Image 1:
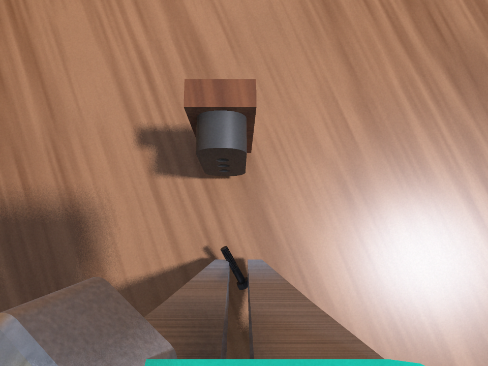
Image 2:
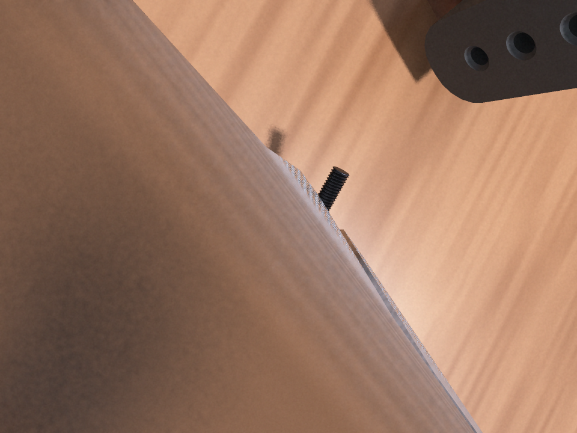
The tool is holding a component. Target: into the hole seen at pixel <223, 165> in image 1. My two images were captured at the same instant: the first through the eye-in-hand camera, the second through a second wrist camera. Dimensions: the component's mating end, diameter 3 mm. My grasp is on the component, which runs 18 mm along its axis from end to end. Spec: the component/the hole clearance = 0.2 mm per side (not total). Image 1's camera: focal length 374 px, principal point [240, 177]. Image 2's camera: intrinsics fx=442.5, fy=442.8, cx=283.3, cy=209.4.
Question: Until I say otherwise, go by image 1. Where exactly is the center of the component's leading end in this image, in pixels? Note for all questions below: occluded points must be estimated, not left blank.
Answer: [223, 247]
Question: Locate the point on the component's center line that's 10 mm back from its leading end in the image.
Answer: [235, 269]
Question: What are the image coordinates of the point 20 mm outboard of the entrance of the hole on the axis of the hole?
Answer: [223, 220]
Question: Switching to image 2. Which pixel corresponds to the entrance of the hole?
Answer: [520, 46]
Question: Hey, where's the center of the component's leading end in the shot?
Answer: [341, 170]
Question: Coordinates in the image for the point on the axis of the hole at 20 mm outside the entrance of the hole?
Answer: [426, 130]
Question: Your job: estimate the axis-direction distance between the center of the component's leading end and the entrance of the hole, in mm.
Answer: 29.5
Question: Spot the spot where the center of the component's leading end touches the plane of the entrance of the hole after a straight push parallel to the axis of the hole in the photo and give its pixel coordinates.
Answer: [468, 59]
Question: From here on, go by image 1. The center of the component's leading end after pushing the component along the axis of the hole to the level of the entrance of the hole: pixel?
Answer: [224, 171]
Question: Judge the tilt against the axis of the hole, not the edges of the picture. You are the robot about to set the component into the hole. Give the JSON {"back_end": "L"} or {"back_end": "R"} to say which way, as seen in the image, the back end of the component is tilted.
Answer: {"back_end": "R"}
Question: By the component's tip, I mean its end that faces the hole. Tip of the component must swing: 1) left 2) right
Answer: 2
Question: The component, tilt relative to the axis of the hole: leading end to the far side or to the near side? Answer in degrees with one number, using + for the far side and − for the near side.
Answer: -20
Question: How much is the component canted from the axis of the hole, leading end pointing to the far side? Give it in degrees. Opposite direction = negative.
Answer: -20
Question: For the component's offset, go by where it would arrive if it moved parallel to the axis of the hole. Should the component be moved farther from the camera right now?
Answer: No
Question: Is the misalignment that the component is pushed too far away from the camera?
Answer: Yes
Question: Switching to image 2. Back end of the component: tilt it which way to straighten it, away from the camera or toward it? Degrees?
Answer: Toward the camera, 29°
